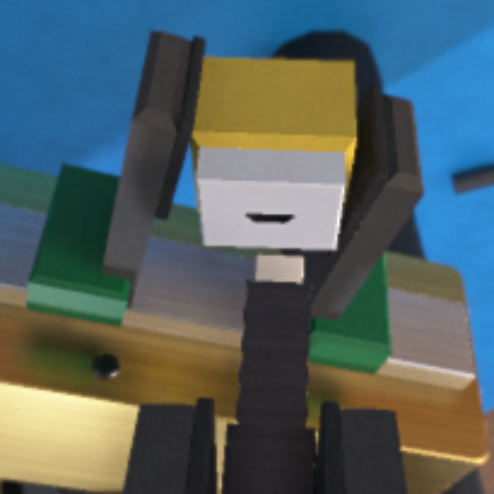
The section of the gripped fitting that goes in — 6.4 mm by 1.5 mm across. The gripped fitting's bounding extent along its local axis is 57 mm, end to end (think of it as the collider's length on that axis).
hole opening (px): [269, 218]
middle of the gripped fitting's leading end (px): [280, 258]
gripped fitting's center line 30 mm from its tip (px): [268, 472]
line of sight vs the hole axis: 52°
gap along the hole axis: 6 mm
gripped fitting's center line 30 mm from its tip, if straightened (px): [272, 469]
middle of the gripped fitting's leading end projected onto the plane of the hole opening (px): [281, 226]
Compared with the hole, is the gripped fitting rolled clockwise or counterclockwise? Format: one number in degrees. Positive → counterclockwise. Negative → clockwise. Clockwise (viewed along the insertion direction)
0
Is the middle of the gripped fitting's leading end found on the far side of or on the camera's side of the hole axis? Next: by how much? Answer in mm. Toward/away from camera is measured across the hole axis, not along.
far side, 2 mm
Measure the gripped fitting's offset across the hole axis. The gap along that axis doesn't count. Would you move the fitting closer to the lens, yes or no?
Yes
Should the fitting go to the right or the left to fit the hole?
It should go to the left.
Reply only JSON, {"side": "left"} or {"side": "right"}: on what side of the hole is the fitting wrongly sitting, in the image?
{"side": "right"}
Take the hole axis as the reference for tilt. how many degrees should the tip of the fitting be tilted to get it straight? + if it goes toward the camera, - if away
-2°
